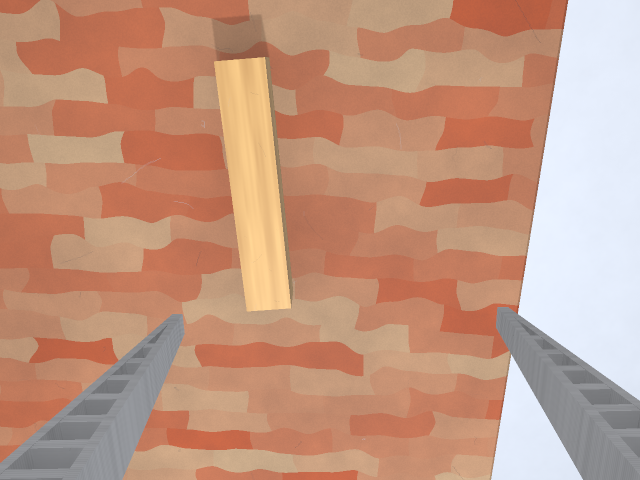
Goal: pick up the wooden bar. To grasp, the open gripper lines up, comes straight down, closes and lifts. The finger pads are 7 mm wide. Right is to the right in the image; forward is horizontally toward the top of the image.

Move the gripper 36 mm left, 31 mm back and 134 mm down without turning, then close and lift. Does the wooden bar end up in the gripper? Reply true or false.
false

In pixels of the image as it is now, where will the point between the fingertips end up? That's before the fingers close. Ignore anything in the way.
(266, 264)

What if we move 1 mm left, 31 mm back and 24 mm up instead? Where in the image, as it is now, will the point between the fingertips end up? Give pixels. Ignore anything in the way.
(336, 453)

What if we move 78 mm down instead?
(334, 243)

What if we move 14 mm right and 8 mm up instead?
(386, 331)

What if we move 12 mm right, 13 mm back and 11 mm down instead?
(373, 341)

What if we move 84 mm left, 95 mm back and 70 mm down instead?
(160, 432)

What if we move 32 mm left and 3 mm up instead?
(236, 324)

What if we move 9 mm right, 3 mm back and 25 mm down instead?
(361, 297)

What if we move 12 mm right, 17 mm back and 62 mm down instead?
(361, 291)
